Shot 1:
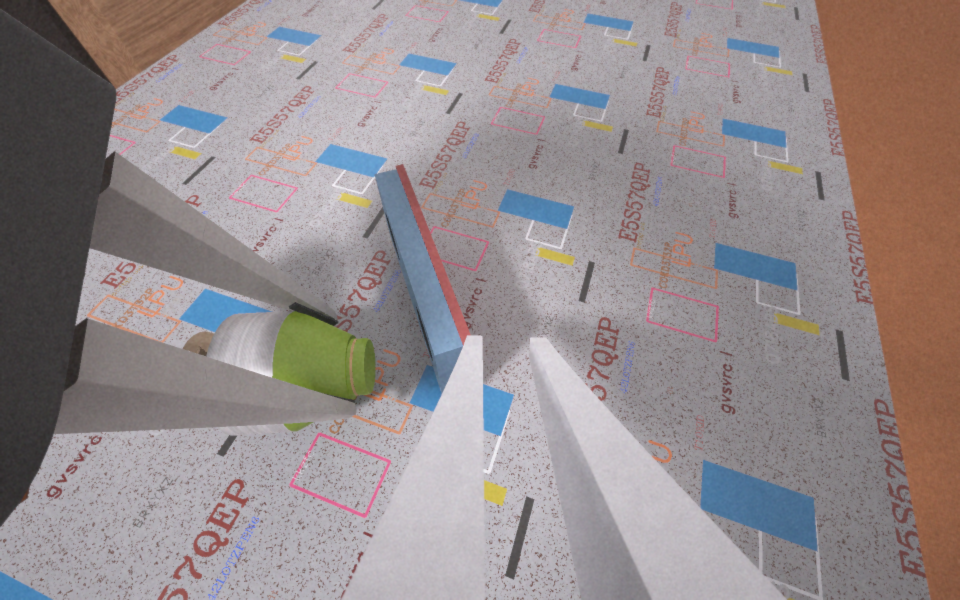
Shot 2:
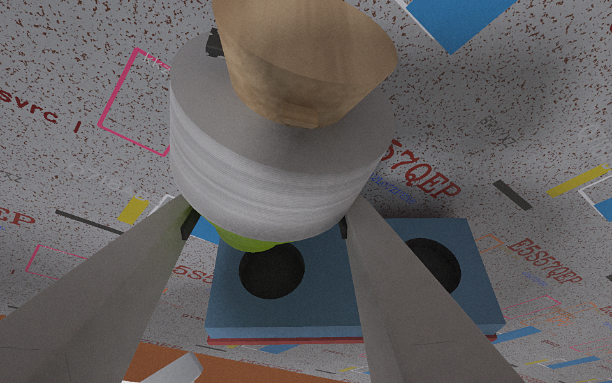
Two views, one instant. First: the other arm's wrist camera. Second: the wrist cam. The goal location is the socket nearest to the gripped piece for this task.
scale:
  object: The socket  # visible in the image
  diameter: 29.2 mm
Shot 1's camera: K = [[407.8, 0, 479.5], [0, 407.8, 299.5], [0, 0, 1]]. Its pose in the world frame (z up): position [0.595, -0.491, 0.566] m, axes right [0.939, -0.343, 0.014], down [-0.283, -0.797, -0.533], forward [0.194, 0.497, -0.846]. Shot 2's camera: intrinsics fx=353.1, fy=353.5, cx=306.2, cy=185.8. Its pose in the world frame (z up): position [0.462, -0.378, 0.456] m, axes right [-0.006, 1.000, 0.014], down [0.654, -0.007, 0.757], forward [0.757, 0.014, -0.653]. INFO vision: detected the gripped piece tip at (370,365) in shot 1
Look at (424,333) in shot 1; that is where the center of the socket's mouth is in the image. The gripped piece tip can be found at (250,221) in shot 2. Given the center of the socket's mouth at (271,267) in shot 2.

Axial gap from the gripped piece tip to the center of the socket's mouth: 30.0 mm

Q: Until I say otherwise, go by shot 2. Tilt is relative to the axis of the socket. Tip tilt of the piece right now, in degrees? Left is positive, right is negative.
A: +16°

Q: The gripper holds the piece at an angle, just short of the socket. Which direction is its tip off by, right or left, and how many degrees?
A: Left, 16 degrees
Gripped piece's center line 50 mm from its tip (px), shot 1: (266,371)

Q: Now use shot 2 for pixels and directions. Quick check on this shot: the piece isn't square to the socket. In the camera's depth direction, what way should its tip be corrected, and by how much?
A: Toward the camera, 4°
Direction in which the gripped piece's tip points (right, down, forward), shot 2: [-0.28, 0.62, 0.73]
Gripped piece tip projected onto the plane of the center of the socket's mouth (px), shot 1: (428,347)

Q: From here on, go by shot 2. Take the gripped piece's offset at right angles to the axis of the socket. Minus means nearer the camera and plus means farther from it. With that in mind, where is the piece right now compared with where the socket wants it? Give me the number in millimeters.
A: +4.8 mm

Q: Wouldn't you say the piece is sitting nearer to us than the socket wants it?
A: No

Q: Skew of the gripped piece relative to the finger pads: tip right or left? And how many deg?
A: Left, 16°
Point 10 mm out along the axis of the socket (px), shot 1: (405,339)
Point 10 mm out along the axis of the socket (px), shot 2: (270,256)
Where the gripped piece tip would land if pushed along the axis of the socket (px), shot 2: (258,260)
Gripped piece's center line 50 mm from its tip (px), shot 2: (280,123)
